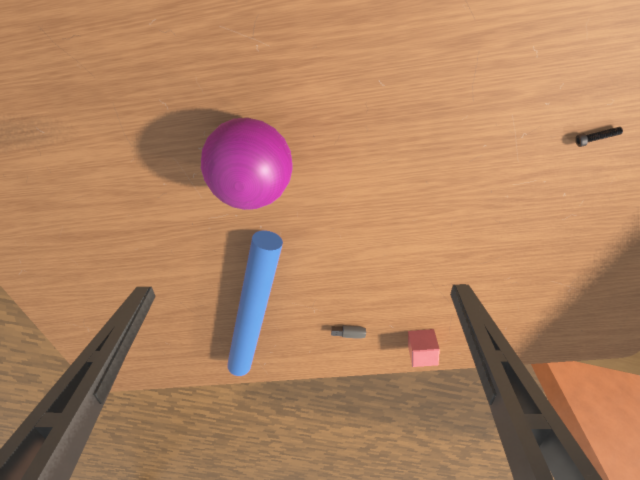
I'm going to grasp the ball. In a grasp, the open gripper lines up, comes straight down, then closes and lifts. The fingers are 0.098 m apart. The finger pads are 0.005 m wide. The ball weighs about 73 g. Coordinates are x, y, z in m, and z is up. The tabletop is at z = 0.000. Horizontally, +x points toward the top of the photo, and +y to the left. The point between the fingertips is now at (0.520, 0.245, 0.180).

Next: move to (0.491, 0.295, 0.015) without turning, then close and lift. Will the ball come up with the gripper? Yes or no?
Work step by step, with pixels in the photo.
Open fingertips: (178, 157) and (313, 155)
Their height above the table: 0.015 m
Way in: clear.
The fingers overlap it by 0.047 m from their tips.
Width at the pads: 0.061 m
Once gripped, the pads press on it head-on.
Weight: about 73 g
Center of mass: (247, 164), 0.002 m horizontally from the middle of where it's gripped
The pads can hold that.
Answer: Yes

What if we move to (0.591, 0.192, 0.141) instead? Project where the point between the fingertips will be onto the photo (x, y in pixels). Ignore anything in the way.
(477, 27)

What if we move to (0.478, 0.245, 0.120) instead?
(309, 266)
